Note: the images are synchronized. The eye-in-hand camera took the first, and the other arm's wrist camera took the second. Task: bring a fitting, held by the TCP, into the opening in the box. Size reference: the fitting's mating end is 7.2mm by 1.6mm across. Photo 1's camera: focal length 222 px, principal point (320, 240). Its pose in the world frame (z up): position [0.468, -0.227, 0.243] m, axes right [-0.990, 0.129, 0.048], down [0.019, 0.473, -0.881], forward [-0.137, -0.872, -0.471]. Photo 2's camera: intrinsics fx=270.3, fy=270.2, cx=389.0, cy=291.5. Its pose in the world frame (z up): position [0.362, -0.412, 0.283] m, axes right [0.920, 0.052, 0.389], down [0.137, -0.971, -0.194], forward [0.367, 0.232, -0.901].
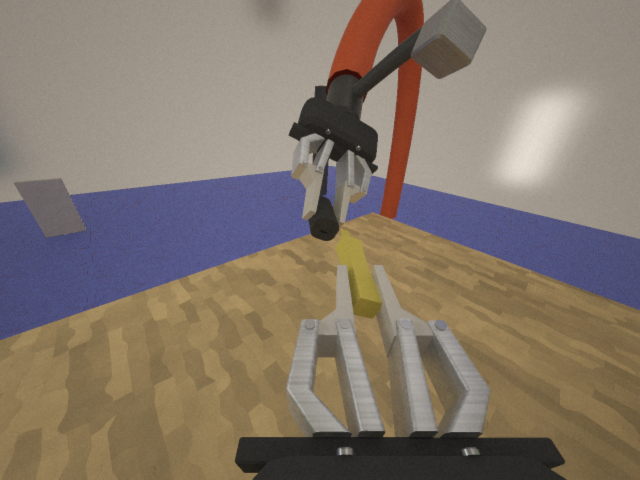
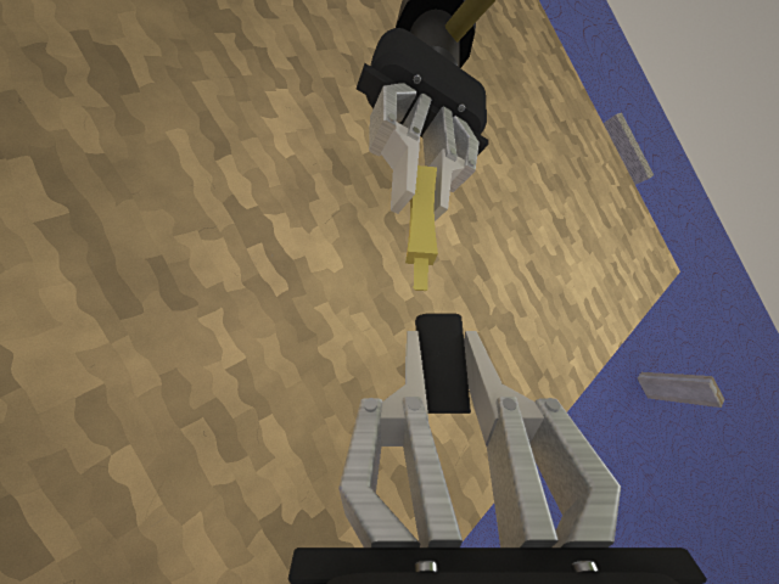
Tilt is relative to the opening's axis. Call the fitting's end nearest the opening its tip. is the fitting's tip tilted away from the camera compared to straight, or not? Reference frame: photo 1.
yes
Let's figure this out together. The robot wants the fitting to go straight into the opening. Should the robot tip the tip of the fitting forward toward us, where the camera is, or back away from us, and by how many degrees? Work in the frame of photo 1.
Forward toward us, 1.6 degrees.
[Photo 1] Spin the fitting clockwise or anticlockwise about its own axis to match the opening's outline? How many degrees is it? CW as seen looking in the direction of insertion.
Can't tell exactly from this view: somewhere between 25.0° clockwise and 3.0° anticlockwise. A closer look or another angle would help.
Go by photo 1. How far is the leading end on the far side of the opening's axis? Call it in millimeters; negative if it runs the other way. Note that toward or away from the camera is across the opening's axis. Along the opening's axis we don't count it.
-3.2
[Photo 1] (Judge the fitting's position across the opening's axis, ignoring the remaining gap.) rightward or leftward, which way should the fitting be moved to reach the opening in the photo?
leftward
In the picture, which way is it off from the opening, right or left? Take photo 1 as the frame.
right
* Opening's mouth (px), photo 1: (323, 232)
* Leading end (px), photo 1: (344, 230)
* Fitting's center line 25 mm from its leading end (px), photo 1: (350, 250)
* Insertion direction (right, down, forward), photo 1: [-0.12, -0.59, 0.80]
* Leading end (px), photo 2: (420, 290)
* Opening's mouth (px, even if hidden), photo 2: (436, 319)
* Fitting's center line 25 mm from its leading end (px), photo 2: (421, 246)
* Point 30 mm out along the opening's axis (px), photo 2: (433, 267)
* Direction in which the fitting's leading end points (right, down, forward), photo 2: [-0.06, 0.93, -0.36]
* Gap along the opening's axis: 11.4 mm
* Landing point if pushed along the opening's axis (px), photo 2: (421, 312)
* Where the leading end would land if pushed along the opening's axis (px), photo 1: (341, 223)
